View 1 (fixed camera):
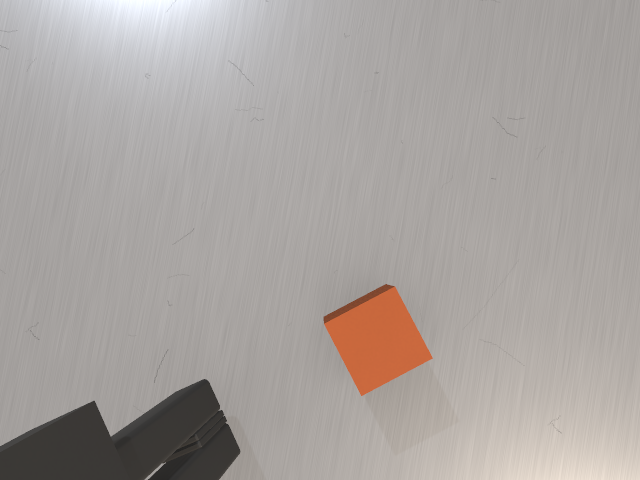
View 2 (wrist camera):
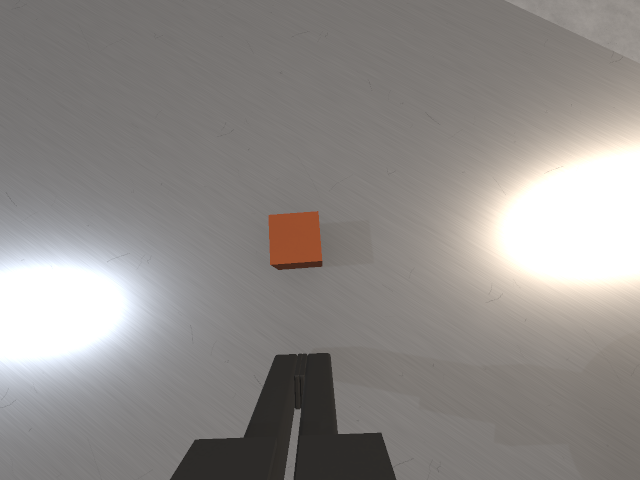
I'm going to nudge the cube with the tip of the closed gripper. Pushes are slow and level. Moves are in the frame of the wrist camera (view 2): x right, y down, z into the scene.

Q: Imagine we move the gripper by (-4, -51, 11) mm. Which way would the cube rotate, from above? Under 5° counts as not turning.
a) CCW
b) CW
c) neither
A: c
